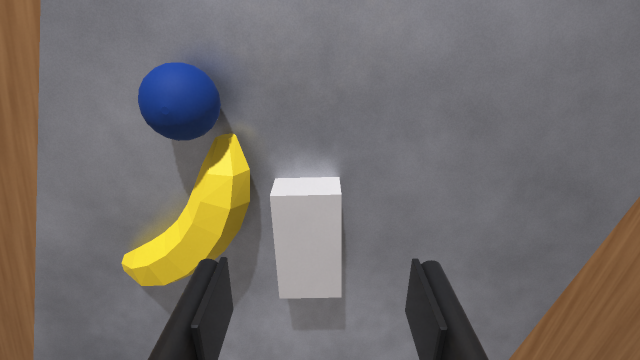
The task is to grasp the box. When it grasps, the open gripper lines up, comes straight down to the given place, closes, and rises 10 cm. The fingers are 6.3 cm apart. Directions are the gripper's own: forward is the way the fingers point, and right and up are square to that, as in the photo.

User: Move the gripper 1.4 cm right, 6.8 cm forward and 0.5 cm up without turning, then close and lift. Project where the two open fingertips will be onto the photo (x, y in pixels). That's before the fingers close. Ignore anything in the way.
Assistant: (287, 190) and (405, 191)

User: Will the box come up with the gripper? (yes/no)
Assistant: no
